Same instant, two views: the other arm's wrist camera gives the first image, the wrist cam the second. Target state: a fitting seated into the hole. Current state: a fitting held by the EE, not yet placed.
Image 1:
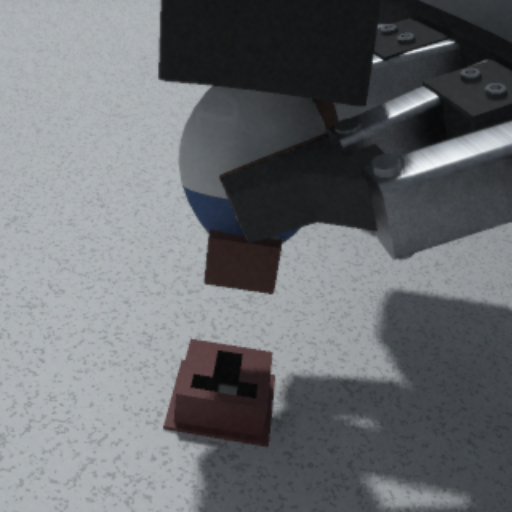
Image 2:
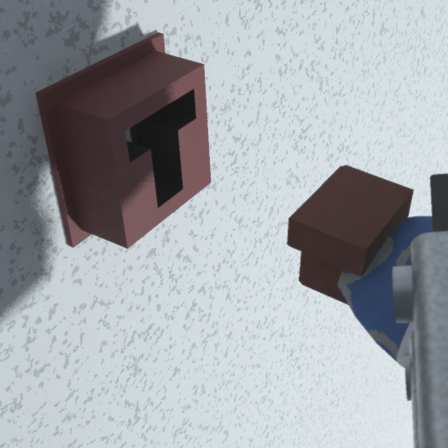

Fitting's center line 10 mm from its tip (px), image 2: [378, 259]
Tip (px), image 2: [311, 232]
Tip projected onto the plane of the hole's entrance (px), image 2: [169, 181]
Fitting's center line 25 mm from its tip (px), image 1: [254, 162]
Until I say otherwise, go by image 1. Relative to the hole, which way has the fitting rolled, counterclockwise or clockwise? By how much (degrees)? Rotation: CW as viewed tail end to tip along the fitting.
1° counterclockwise
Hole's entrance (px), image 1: [227, 371]
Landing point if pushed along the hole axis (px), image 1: [228, 359]
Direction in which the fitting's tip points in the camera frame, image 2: [-0.87, -0.36, 0.33]
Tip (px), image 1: [240, 273]
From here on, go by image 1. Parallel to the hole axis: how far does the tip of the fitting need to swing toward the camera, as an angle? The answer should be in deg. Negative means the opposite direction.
-3
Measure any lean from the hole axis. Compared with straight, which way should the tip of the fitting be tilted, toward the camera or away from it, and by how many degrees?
Away from the camera, 3°
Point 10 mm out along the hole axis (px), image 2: [224, 175]
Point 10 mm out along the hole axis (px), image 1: [232, 337]
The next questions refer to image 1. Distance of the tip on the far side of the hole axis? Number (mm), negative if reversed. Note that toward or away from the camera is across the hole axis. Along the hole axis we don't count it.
4.5
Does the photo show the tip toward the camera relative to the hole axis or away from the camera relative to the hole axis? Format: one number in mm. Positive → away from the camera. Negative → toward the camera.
4.5
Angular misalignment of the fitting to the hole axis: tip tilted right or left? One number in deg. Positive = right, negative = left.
0
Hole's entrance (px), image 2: [166, 155]
